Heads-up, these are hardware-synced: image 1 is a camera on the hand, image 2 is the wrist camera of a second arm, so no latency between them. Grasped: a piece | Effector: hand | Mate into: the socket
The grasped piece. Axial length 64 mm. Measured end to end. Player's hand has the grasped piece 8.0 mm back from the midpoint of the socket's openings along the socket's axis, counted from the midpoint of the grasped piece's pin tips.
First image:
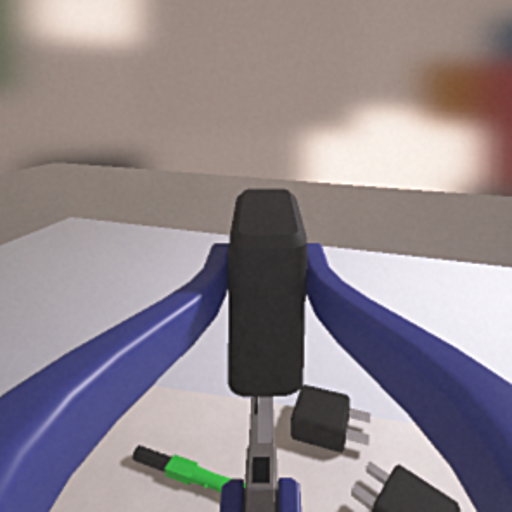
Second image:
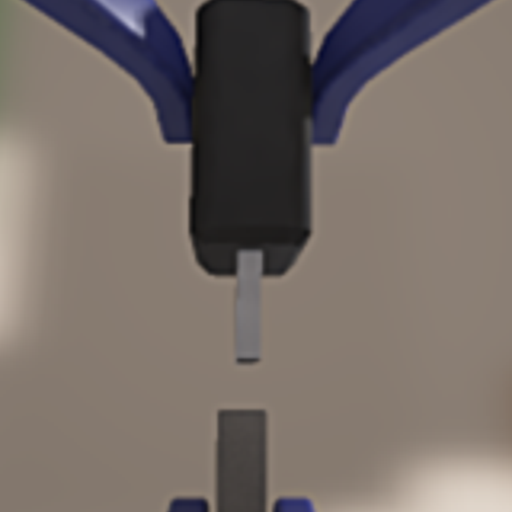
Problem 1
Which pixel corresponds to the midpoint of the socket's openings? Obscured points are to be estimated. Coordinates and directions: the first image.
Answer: (261, 434)

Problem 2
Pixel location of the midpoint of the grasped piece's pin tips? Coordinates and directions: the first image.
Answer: (264, 401)

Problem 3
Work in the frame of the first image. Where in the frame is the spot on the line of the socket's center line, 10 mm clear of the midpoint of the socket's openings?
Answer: (261, 404)

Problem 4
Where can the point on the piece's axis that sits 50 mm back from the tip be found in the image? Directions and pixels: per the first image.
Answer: (266, 252)

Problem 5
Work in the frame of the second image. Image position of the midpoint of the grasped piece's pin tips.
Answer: (246, 364)

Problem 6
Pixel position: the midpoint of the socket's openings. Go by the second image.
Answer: (242, 409)

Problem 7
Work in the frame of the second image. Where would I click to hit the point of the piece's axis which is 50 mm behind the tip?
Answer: (249, 109)

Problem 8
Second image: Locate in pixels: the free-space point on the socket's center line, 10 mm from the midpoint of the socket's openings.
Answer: (242, 352)

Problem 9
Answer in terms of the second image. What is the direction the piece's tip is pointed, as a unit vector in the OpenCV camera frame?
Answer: [-0.01, 0.98, -0.22]

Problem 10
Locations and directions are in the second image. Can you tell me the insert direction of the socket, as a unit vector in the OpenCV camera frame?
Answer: [-0.01, 0.97, -0.25]

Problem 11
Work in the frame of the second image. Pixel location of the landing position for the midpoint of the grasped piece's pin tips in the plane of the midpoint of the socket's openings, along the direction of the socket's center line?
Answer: (245, 409)

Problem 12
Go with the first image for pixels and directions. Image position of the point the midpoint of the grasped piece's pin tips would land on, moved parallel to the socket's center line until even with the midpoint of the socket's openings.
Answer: (263, 425)

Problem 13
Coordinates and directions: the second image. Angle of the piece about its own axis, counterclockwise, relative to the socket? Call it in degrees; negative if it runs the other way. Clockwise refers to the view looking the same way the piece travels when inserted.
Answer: 1.3

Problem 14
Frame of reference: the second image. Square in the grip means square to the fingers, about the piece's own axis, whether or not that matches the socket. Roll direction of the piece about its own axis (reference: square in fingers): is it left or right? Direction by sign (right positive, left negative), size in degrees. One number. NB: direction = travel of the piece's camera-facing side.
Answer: 1.3

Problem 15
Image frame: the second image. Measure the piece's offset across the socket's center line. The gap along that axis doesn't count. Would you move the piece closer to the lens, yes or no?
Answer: Yes

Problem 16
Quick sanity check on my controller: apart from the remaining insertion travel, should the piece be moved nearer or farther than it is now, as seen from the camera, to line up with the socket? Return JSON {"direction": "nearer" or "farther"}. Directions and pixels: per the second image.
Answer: {"direction": "nearer"}

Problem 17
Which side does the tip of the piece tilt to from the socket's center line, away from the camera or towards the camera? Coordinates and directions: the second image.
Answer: Away

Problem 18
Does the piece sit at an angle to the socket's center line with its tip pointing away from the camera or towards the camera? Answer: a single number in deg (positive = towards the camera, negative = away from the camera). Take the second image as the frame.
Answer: -1.8

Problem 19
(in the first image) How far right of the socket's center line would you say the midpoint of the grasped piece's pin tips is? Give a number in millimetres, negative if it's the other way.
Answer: 0.7
